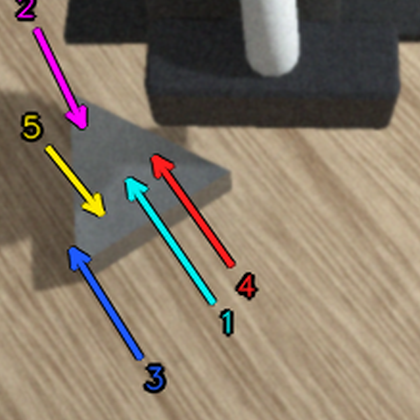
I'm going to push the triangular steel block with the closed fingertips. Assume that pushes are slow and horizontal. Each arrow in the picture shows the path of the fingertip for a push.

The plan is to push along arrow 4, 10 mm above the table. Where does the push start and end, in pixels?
From (230, 264) to (155, 158)

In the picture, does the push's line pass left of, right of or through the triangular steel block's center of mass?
Right of it

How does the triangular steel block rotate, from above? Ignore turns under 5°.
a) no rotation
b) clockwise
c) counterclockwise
c
